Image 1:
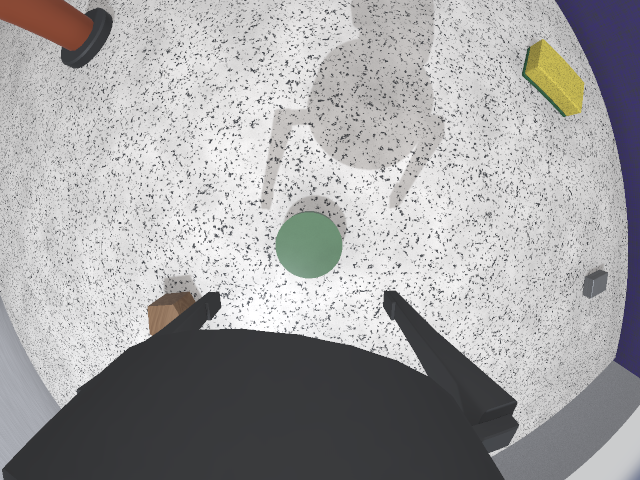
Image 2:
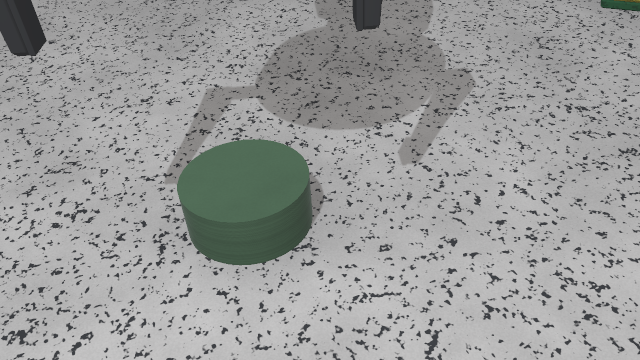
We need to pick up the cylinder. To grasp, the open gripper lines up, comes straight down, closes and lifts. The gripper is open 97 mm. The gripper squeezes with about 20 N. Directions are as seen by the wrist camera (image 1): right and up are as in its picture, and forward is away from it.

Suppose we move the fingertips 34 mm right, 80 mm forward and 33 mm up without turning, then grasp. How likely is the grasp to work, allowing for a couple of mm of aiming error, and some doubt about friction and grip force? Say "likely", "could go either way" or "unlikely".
unlikely

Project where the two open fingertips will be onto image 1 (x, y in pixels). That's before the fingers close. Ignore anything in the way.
(289, 243) and (399, 241)
